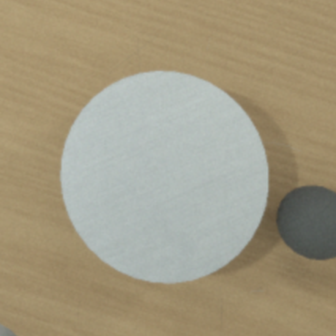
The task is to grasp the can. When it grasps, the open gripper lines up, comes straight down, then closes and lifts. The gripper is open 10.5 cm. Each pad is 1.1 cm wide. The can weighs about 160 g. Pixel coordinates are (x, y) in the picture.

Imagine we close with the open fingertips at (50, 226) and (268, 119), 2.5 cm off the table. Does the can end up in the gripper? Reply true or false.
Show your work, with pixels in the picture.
Way in: clear.
The fingers overlap it by 1.0 cm from their tips.
Width at the pads: 8.4 cm
Once gripped, the pads press on it head-on.
Weight: about 160 g
Center of mass: (158, 172), 0.2 cm horizontally from the middle of where it's gripped
The pads can hold that.
Answer: true
